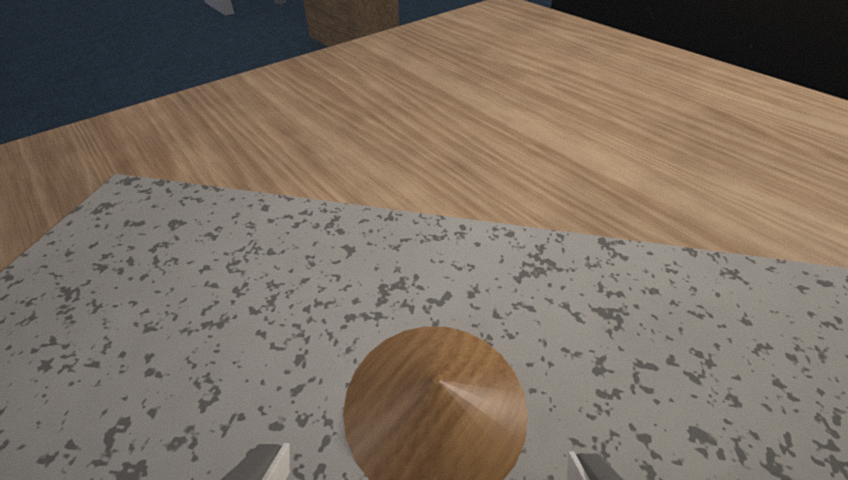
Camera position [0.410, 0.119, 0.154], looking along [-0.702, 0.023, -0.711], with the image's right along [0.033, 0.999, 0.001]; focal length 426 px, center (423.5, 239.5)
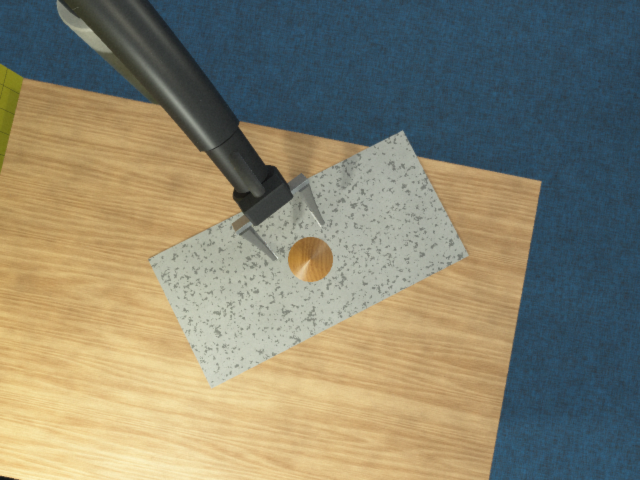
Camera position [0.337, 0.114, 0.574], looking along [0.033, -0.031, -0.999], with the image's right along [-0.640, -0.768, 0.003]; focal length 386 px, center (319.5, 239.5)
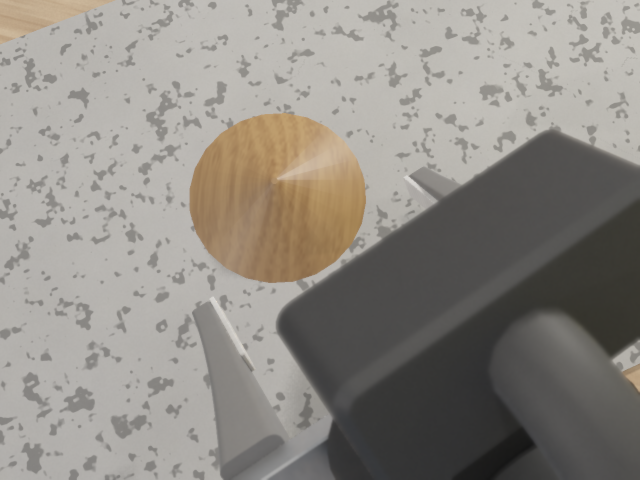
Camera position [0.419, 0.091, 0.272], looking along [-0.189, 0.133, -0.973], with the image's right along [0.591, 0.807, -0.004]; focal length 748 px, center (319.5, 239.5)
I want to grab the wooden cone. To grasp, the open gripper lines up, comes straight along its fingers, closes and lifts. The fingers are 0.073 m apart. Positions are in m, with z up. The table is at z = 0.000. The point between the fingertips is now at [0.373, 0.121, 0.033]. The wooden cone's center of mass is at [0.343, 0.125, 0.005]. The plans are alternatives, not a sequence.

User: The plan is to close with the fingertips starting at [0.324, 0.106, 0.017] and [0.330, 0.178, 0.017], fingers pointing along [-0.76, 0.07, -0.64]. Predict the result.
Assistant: The fingers miss it, and close on air.

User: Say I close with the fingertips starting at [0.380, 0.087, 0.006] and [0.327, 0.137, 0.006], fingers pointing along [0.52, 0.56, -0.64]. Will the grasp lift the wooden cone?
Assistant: No.

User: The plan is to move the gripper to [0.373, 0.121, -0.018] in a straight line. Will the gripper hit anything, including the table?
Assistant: Yes
